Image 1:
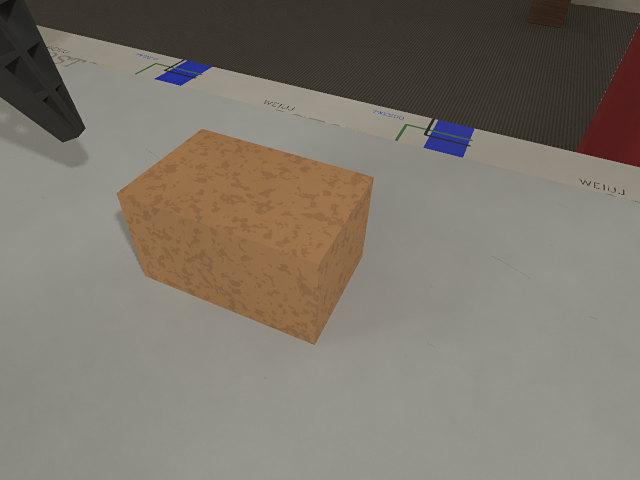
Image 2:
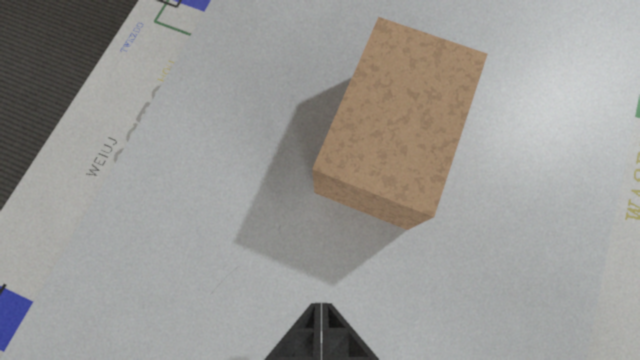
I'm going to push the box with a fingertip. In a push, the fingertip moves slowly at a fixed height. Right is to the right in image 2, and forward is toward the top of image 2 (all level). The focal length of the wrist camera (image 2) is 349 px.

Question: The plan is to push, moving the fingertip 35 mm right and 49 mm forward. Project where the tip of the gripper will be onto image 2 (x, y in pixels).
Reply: [406, 187]

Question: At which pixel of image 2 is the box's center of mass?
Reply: [393, 129]

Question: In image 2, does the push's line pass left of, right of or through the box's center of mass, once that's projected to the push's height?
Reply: Right of it

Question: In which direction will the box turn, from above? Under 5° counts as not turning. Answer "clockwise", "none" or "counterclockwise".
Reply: counterclockwise
